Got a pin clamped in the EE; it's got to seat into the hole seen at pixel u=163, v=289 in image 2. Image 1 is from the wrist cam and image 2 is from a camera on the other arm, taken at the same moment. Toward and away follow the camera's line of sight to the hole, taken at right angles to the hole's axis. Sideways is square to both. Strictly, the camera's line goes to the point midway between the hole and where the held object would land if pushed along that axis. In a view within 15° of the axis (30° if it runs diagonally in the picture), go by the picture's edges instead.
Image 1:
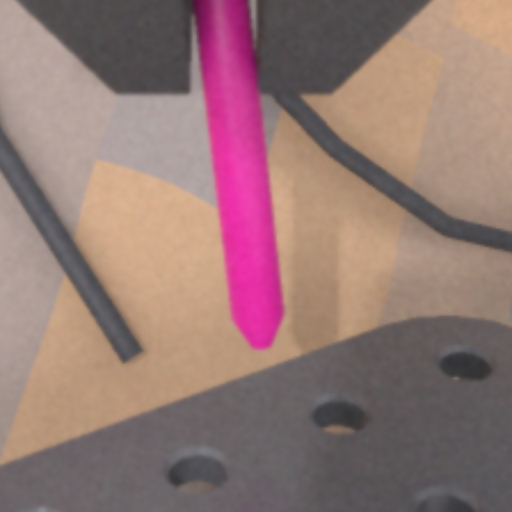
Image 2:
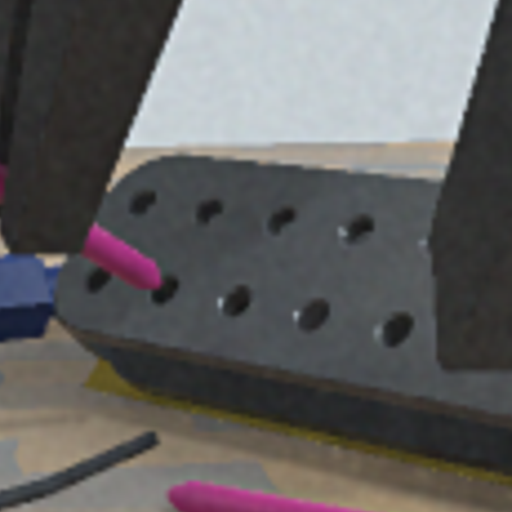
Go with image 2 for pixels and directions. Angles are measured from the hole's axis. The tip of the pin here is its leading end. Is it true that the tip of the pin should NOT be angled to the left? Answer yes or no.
no

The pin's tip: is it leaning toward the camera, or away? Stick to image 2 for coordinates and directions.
away

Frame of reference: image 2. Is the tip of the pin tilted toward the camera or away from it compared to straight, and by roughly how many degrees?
Away from the camera, 6°

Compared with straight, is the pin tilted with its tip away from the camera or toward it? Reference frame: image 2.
It's tilted with its tip away from the camera.

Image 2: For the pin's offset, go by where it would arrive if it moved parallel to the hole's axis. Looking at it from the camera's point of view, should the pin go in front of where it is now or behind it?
behind
